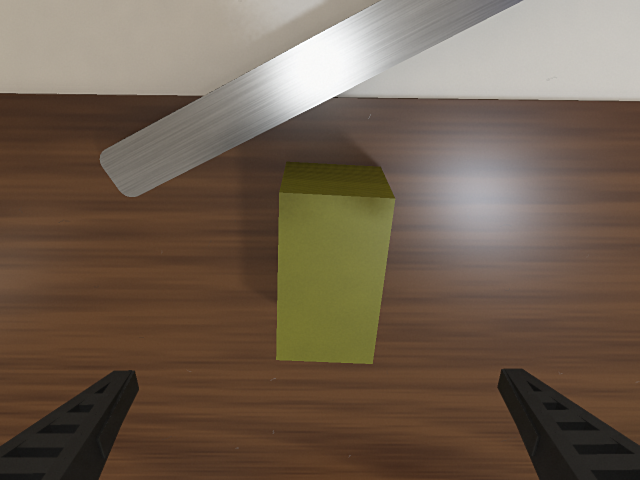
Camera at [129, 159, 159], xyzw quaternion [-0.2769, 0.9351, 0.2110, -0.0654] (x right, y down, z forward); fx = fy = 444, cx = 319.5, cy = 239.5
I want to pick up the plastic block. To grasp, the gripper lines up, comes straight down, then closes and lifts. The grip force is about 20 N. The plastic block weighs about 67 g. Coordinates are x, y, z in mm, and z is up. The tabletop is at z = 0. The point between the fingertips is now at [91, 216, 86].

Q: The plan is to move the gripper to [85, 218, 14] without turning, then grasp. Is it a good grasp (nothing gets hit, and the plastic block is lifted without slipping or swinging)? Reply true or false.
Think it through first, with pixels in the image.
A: Open fingertips: [224, 251] and [436, 250]
Their height above the table: 14 mm
Way in: clear.
The fingers overlap it by 20 mm from their tips.
Width at the pads: 34 mm
Once gripped, the pads press on it head-on.
Weight: about 67 g
Center of mass: [329, 262], 3 mm horizontally from the middle of where it's gripped
The pads can hold that.
Answer: true

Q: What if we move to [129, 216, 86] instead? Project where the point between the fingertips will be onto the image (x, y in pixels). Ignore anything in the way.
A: [157, 298]

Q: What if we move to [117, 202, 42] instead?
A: [270, 196]
